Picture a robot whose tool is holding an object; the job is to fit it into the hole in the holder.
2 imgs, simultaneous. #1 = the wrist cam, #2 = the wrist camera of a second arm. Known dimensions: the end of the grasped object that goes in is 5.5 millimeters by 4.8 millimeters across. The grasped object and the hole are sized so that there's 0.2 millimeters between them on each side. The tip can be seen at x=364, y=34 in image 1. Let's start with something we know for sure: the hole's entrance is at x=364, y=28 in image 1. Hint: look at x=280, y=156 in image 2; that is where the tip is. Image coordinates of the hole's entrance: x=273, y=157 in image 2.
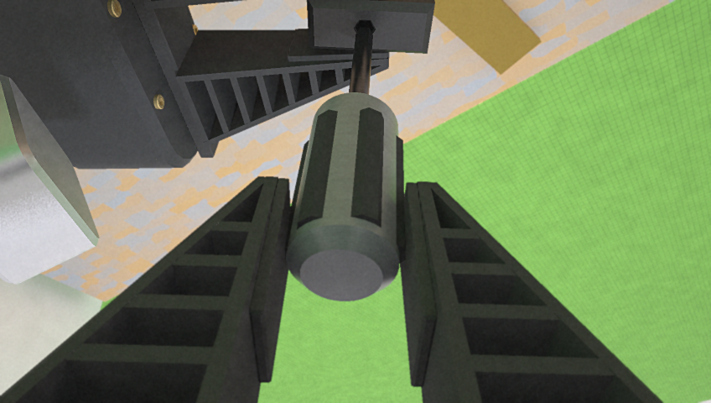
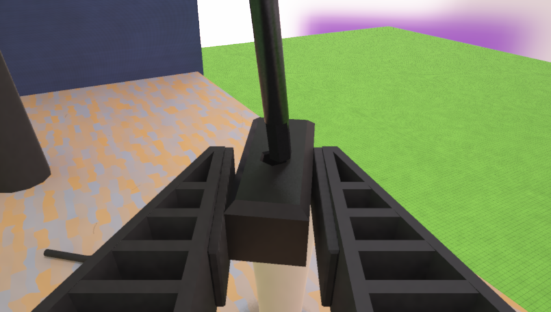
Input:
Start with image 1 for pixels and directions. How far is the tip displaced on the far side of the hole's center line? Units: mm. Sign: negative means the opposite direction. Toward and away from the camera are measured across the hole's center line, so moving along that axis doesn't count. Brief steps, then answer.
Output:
Image 1: tip at x=364, y=34, hole at x=364, y=28
Image 2: tip at x=280, y=156, hole at x=273, y=157
Let g be the gap along the axis, d the offset away from image 1's camera, and s the offset to the right in image 1
s ≈ 0.1 mm
In image 1 it looks 1.6 mm out along the axis: 0.51 g + 0.86 d = 1.6
In image 2 it looks 0.2 mm out along the axis: 0.82 g - 0.07 d + 0.57 s = 0.2
Solving: g = 0.3 mm, d = 1.7 mm
So: 1.7
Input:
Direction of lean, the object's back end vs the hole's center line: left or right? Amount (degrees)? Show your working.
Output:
Tip at x=364, y=34
50 mm back along its center line: x=355, y=126
If it were straight, that would be at x=357, y=142
The difference has a component of 2.7 px left
At about 4.01 px/mm, that's 2.7 / 4.01 = 0.7 mm
Its back end leans asin(0.7 / 50) = 1° that way, so its tip points right
So: 1° left
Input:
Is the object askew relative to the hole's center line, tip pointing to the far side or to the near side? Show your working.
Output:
If it were straight, the object would be seen about 31° from end-on
It's seen about 25° from end-on
Its back end leans 31 - 25 = 6° to the near side, so its tip points to the far side
So: Far side
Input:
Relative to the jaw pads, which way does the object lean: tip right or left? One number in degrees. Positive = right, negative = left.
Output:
3
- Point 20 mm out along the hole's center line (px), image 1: x=362, y=66
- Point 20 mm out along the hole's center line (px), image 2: x=274, y=77
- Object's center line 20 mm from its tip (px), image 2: x=272, y=77
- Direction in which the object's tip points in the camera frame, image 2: [0.10, 0.81, 0.57]
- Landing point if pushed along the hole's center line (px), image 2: x=280, y=157
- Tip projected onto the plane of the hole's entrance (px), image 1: x=364, y=33
